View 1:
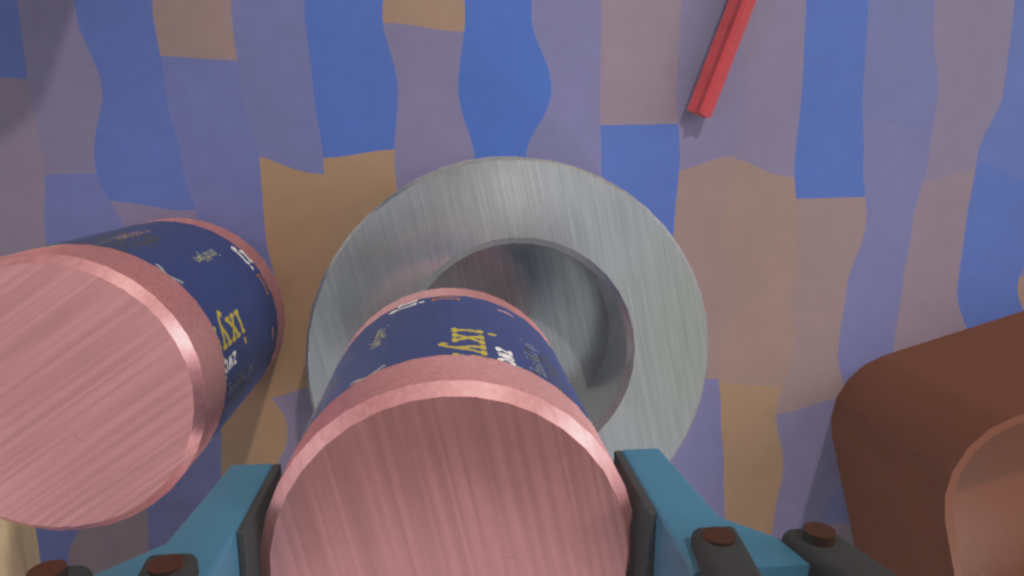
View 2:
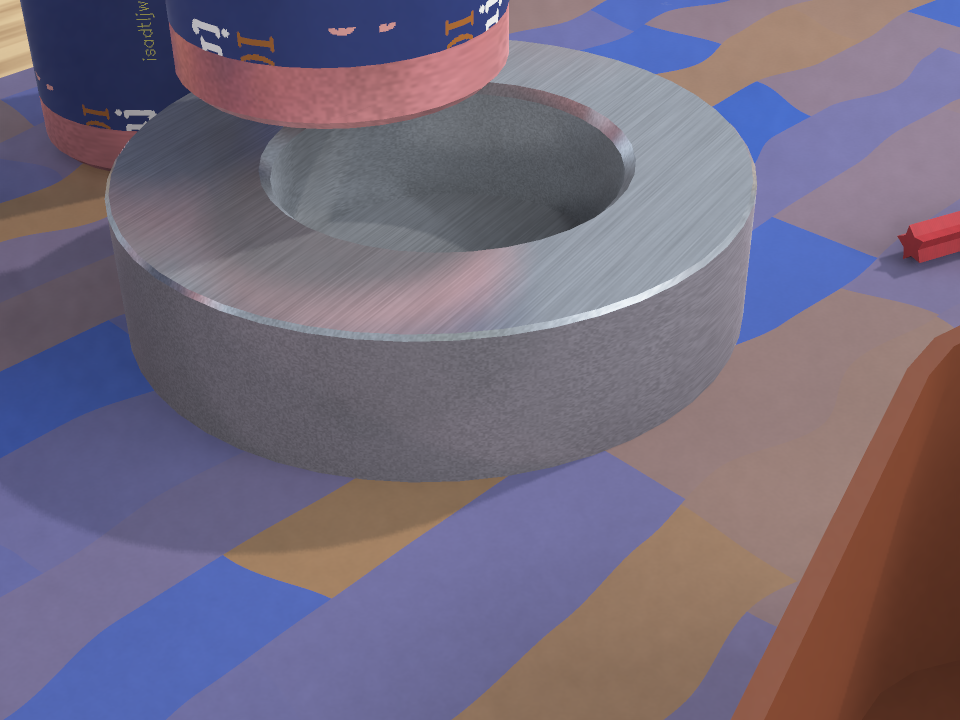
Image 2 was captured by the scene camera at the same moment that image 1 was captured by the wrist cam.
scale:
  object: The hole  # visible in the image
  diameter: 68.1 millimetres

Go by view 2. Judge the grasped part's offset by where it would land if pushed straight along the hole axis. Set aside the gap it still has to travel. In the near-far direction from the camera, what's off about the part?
It's too far from the camera.

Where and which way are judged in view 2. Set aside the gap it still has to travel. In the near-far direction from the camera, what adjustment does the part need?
Move it nearer the camera.

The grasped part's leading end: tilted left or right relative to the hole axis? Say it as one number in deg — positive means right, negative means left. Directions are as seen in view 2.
0
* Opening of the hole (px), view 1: (518, 355)
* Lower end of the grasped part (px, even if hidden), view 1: (450, 397)
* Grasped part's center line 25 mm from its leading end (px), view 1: (450, 432)
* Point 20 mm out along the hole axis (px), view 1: (525, 376)
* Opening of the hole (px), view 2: (447, 157)
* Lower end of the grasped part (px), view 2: (343, 61)
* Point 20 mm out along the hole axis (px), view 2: (444, 59)
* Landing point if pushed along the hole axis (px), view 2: (348, 136)
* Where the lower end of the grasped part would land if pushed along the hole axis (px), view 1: (449, 379)
